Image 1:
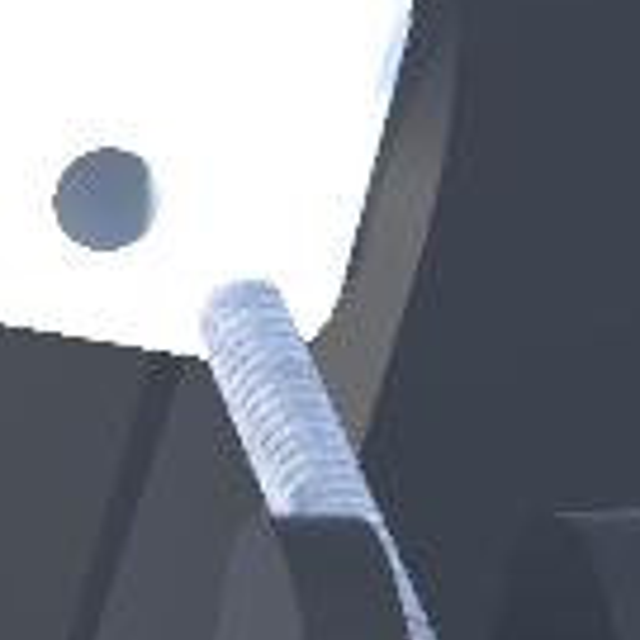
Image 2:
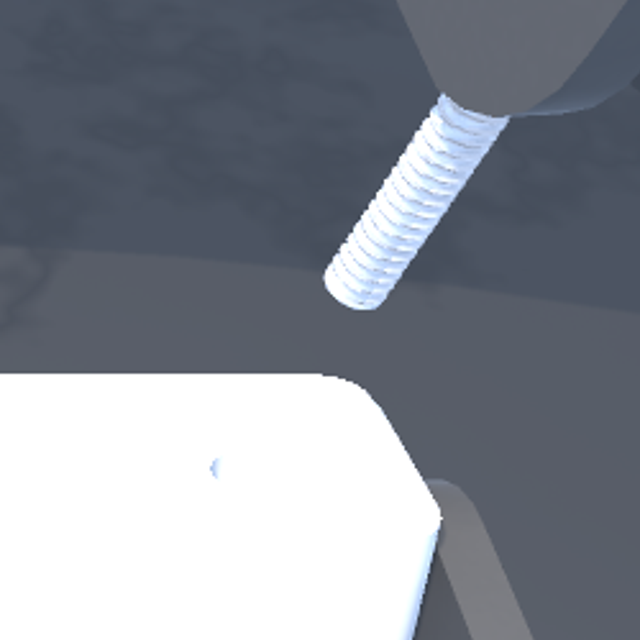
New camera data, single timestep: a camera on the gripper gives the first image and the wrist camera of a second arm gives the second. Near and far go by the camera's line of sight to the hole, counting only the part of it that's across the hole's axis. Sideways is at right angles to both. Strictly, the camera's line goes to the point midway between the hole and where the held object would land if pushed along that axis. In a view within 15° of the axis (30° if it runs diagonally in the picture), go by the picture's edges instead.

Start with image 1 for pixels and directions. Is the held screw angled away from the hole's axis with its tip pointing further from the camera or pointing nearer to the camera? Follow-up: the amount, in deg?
nearer, 23°
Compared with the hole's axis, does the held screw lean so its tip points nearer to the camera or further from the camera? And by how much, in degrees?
nearer, 23°
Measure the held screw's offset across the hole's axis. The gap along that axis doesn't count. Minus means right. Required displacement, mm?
3.0 mm
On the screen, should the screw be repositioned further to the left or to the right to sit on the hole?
It should be repositioned further to the left.
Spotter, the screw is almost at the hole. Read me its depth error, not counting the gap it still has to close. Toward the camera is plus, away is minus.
-3.0 mm
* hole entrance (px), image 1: [107, 199]
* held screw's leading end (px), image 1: [239, 311]
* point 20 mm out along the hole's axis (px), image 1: [165, 326]
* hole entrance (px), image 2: [248, 472]
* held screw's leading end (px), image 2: [352, 288]
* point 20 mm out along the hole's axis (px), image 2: [299, 187]
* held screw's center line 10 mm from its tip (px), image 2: [432, 170]
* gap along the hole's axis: 13.6 mm
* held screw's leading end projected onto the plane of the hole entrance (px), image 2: [315, 476]
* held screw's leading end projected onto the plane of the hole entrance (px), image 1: [194, 226]
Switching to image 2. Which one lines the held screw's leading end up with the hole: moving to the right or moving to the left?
left
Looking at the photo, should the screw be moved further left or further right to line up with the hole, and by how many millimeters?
Further left, 4.1 mm
